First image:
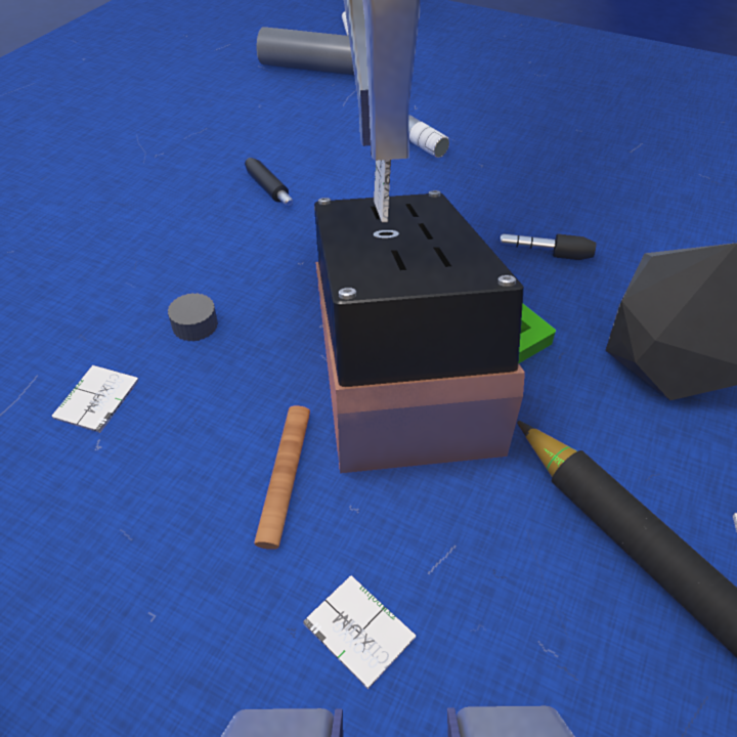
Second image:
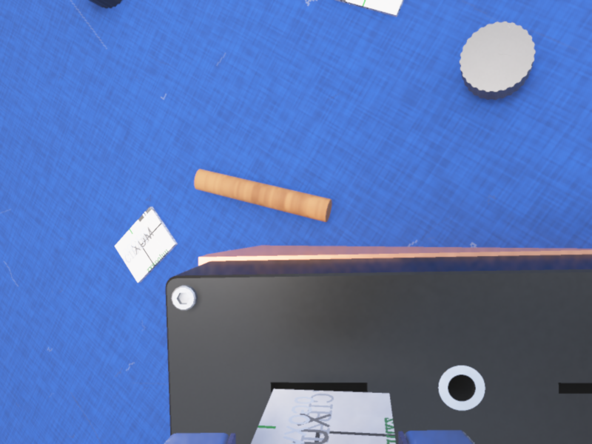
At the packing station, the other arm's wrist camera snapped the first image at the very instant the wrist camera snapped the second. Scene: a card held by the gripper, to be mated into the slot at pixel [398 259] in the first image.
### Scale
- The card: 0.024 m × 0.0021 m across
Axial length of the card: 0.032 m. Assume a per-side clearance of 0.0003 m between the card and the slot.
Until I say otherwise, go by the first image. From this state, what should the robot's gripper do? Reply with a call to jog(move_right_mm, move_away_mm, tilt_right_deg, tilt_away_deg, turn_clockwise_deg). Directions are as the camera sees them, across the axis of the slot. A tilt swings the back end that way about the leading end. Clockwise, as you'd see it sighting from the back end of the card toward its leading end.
jog(6.7, -2.1, -5, 4, 0)
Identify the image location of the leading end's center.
(380, 211)
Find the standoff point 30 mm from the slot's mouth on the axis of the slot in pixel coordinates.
(397, 184)
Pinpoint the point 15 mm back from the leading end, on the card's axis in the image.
(382, 173)
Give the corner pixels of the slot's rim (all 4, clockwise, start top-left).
(390, 250), (397, 250), (406, 270), (400, 270)
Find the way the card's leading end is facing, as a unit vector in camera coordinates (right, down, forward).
[-0.04, 0.85, 0.53]
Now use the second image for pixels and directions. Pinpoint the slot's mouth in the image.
(318, 387)
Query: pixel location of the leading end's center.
(330, 395)
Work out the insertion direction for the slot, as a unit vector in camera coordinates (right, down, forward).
[0.07, -0.03, 1.00]
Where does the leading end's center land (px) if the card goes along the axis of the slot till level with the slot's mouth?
(330, 362)
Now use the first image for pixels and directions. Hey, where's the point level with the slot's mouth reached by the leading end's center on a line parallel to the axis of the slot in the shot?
(381, 258)
